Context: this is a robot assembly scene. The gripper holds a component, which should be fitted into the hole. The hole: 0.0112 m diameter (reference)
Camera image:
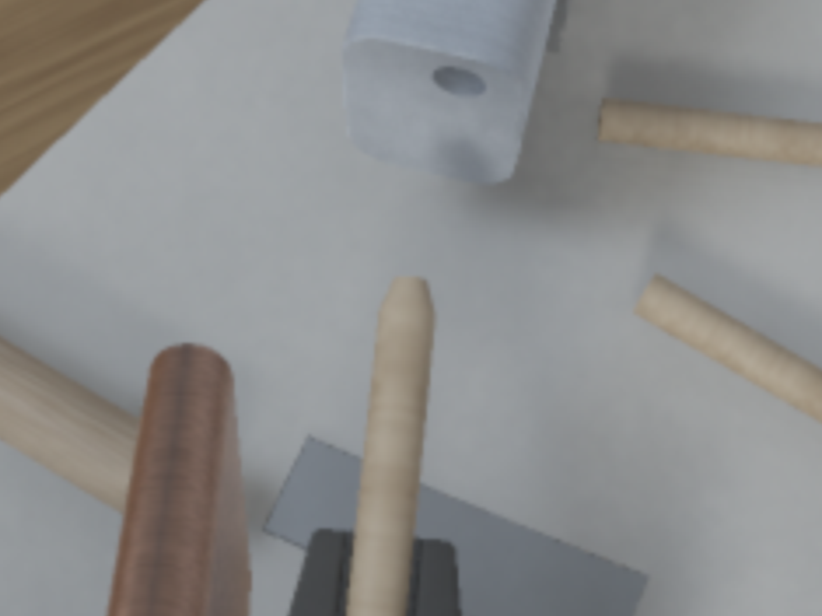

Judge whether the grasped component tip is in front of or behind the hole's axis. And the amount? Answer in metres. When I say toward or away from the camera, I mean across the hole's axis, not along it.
0.005 m behind
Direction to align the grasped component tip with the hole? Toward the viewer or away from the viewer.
Toward
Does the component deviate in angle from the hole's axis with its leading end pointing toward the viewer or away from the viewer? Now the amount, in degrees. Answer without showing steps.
5.9° toward
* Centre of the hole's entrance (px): x=459, y=82
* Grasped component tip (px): x=410, y=280
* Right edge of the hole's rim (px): x=486, y=89
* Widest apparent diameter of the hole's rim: 56 px
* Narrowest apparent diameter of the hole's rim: 27 px
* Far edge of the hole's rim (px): x=455, y=94
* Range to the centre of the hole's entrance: 29.7 cm
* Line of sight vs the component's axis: 75.2°
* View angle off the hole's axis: 61.2°
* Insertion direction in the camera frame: [0.25, -0.85, 0.47]
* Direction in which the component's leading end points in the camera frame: [0.10, -0.92, 0.37]
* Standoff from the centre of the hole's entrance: 0.041 m
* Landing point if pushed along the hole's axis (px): x=461, y=95
